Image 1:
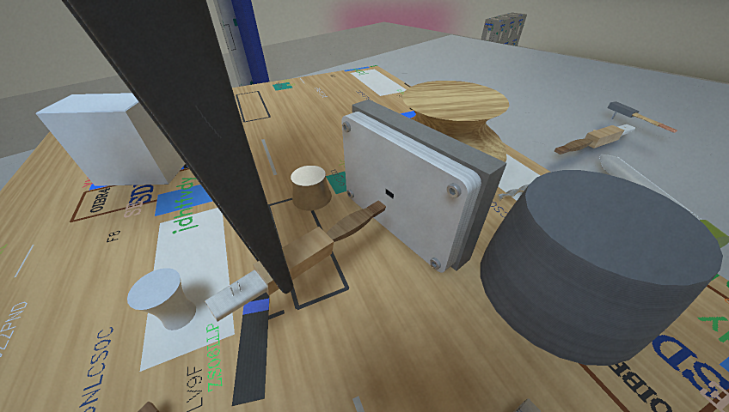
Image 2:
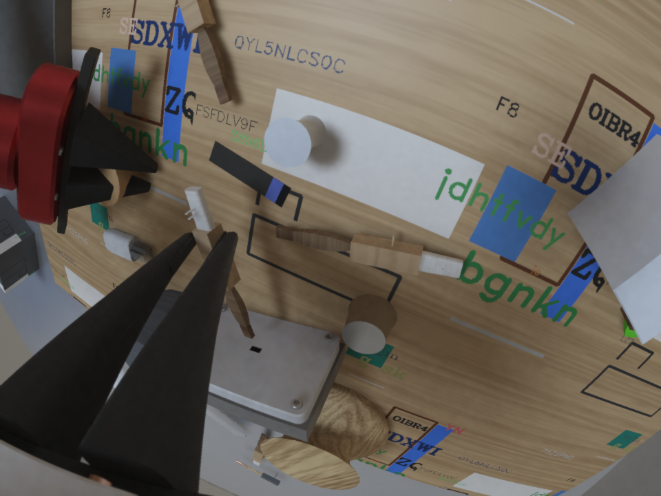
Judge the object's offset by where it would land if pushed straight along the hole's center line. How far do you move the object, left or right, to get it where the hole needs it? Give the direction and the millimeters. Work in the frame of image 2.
1.9 mm right

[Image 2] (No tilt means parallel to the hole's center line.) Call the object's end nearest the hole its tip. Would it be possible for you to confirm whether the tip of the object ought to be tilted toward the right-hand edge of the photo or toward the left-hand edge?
It ought to be tilted toward the left-hand edge.

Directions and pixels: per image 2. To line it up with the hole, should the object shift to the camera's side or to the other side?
the camera's side

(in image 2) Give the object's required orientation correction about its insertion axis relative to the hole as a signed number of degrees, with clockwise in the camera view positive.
-9°

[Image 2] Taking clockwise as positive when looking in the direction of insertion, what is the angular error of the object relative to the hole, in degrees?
9°

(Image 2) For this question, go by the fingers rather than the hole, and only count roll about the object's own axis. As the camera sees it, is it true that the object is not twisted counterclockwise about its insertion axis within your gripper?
Yes
